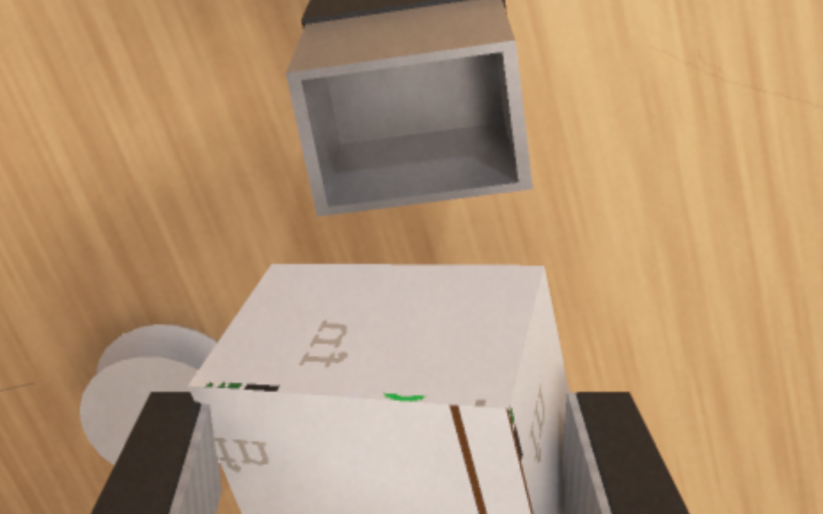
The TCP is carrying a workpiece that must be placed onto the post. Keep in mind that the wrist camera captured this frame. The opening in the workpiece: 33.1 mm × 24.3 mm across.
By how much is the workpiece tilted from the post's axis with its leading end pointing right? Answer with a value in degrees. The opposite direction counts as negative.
16.4
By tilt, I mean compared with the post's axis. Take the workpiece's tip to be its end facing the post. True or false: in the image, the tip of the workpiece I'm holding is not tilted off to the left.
True
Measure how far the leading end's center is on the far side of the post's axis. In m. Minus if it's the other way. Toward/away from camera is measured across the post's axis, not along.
0.0238
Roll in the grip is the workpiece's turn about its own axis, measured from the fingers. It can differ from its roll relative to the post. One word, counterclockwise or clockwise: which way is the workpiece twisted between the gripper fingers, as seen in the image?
counterclockwise
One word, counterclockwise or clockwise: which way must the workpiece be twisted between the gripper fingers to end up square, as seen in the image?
clockwise
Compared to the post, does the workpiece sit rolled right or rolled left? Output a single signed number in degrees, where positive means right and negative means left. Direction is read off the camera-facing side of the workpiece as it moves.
-3.7
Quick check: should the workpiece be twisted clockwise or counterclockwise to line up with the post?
clockwise
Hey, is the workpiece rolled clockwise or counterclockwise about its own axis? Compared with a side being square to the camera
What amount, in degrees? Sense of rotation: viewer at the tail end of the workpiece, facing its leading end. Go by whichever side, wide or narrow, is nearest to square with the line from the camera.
28.5 degrees counterclockwise
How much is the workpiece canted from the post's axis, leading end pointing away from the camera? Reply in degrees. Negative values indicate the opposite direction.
-6.1
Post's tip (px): (411, 132)
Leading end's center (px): (423, 349)
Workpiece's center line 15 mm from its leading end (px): (388, 440)
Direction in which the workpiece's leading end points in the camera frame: [0.31, -0.43, 0.85]
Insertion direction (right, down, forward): [0.03, -0.35, 0.94]
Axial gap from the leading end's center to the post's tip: 0.0166 m
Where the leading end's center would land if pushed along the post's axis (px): (423, 276)
